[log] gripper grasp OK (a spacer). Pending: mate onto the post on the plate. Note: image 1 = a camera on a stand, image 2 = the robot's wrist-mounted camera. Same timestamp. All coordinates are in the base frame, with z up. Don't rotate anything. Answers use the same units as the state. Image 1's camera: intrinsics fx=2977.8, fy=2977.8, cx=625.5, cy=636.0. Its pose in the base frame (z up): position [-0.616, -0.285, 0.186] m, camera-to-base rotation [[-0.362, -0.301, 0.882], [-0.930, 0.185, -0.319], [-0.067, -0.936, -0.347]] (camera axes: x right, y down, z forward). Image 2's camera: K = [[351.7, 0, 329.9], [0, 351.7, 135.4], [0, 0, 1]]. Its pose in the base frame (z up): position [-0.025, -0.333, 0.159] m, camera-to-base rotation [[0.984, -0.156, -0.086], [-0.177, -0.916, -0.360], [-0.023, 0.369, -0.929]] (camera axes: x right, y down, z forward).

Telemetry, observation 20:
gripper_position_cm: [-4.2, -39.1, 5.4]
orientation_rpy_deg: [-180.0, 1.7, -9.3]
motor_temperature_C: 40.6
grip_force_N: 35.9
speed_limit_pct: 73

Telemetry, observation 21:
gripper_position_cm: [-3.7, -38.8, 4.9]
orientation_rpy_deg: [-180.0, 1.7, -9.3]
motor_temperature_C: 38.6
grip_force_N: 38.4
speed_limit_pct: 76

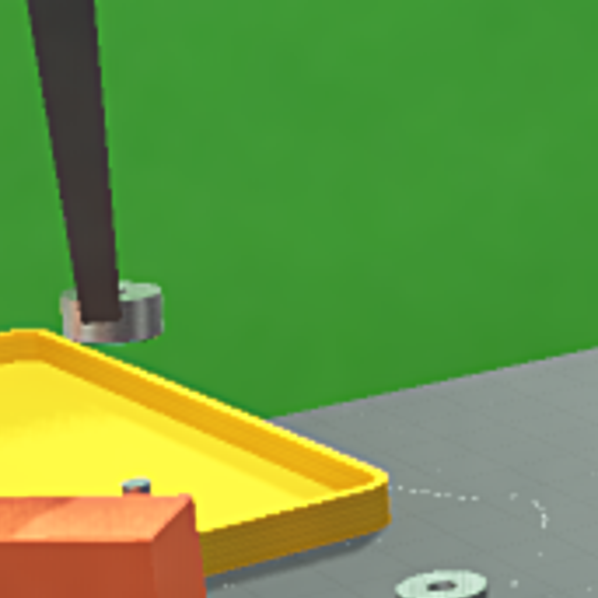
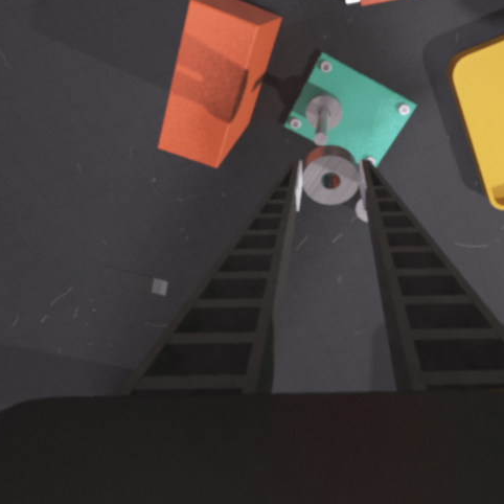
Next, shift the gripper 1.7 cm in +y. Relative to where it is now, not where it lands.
[0.0, 1.7, 0.0]
